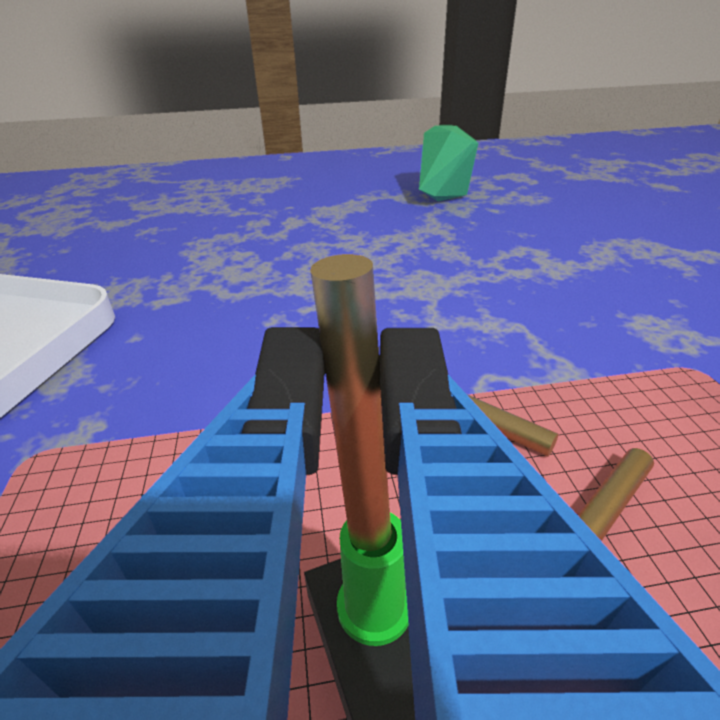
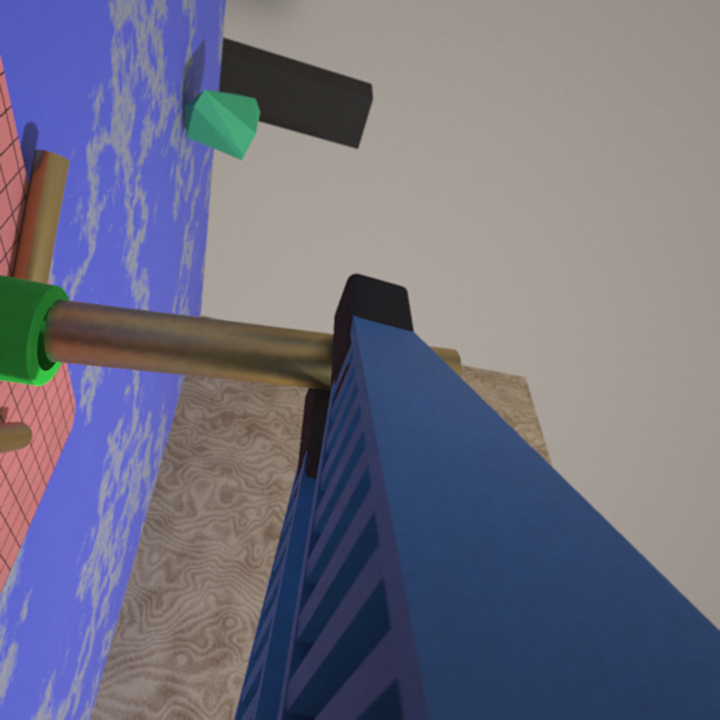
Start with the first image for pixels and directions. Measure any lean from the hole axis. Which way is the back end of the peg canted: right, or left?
It's canted left.
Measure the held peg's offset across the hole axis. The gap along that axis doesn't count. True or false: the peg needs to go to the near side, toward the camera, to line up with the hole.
True
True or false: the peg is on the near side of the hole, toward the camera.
False
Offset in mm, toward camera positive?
-1 mm
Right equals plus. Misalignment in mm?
-1 mm
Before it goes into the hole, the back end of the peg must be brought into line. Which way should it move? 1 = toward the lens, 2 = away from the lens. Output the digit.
1
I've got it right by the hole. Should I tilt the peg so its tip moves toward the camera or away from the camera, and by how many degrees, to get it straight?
Tip away from the camera, 2.0°
